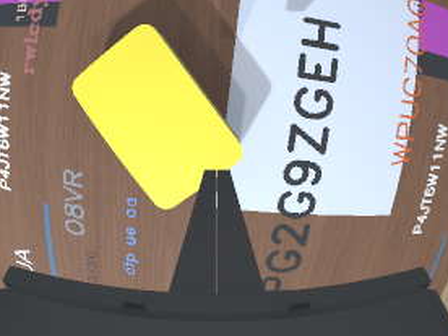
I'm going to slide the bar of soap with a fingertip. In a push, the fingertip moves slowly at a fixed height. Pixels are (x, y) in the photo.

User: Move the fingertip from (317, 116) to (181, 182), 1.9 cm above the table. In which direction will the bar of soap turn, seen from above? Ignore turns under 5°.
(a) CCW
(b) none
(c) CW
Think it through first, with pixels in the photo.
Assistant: In the photo, it goes mostly left.
The center of mass is at (158, 116).
The push's line passes below the center of mass.
Pushing left, below the center of mass, turns it clockwise.
Answer: c
